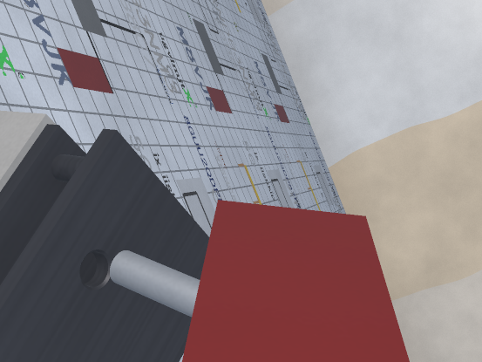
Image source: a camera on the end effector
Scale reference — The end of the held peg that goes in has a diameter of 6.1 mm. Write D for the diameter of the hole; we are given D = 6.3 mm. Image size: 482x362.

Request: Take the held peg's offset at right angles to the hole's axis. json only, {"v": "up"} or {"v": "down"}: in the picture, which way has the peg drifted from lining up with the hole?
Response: {"v": "up"}
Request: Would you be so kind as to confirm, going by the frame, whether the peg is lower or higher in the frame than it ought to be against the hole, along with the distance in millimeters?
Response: Higher, 1.6 mm
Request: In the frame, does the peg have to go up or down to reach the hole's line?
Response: It has to go down in the frame.
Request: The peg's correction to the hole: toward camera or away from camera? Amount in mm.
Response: Toward camera, 2.0 mm.
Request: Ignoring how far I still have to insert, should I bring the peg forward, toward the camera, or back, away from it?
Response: I should bring it forward.
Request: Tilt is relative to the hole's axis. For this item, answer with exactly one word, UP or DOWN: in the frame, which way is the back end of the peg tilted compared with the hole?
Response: DOWN
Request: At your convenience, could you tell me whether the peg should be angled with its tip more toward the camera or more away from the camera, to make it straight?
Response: Away
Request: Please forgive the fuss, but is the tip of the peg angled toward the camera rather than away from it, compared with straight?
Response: Yes
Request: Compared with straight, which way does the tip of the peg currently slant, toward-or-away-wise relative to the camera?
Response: Toward the camera
